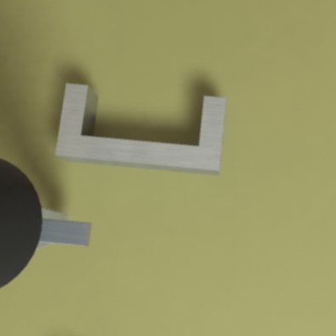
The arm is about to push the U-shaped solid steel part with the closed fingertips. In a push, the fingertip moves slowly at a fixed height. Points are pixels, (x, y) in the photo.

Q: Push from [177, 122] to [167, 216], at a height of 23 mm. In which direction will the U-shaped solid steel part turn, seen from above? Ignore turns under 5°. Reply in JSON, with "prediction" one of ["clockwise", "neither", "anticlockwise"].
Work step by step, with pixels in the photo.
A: In the photo, it goes mostly down.
The center of mass is at [143, 141].
The push's line passes right of the center of mass.
Pushing down, right of the center of mass, turns it clockwise.
Answer: {"prediction": "clockwise"}
